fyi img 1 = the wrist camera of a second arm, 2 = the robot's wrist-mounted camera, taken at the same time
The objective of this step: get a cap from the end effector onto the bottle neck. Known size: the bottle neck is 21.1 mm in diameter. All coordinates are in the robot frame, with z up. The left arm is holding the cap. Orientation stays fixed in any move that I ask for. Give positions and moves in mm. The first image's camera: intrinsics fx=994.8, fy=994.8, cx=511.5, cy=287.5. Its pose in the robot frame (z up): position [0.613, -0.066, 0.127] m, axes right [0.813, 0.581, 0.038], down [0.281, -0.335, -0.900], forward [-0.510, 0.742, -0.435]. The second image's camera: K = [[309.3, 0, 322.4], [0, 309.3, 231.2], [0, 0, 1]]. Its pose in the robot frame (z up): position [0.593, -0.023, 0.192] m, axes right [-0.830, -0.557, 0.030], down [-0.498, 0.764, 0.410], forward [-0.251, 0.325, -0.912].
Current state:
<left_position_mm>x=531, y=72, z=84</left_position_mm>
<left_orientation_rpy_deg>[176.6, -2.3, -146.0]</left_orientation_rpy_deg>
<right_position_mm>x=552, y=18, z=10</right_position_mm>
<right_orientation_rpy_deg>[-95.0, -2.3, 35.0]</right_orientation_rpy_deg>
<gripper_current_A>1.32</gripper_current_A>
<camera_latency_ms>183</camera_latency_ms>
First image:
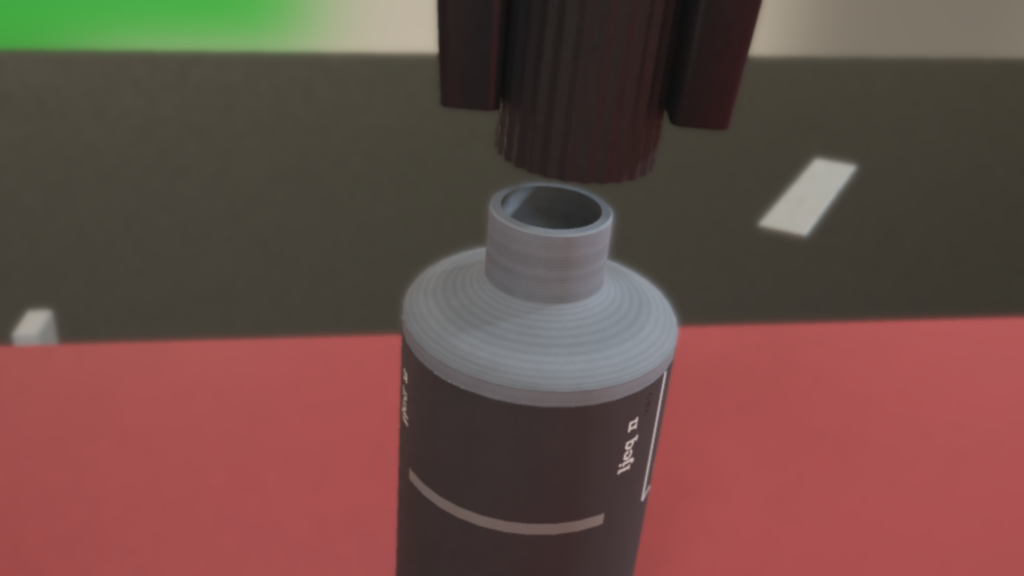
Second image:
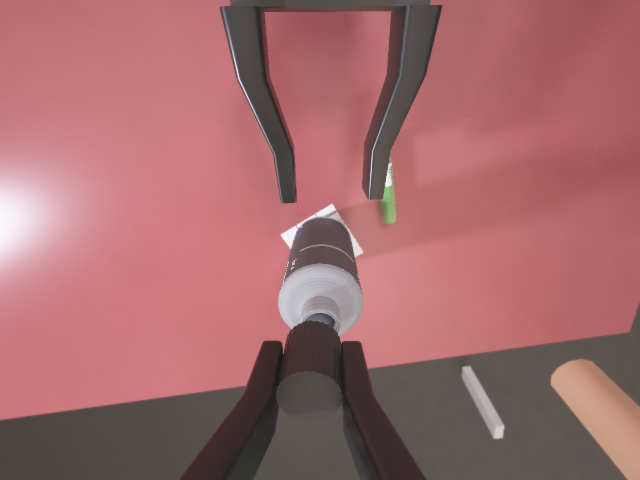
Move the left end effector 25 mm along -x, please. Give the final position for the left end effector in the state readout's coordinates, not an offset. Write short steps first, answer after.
Now at x=531, y=72, z=84
Move by x=-25, y=0, z=0
x: 531 - 25 = 506
y: 72 + 0 = 72
z: 84 + 0 = 84
So: x=506, y=72, z=84

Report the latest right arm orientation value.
[-95.0, -2.3, 35.0]
